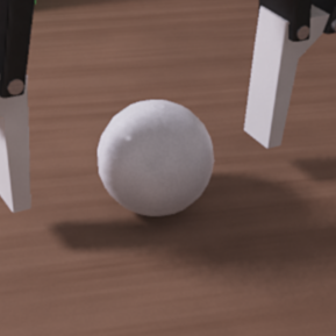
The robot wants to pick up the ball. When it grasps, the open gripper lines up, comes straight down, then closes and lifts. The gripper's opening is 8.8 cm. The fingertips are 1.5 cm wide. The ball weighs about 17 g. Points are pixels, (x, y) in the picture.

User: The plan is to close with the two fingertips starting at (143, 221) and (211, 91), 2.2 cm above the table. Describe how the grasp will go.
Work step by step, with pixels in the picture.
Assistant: Way in: clear.
The fingers overlap it by 1.6 cm from their tips.
Width at the pads: 3.6 cm
Once gripped, the pads press on it about 10° from head-on.
Weight: about 17 g
Center of mass: (155, 158), 0.8 cm horizontally from the middle of where it's gripped
The pads can hold that.
Answer: It's held firmly, and lifts cleanly.
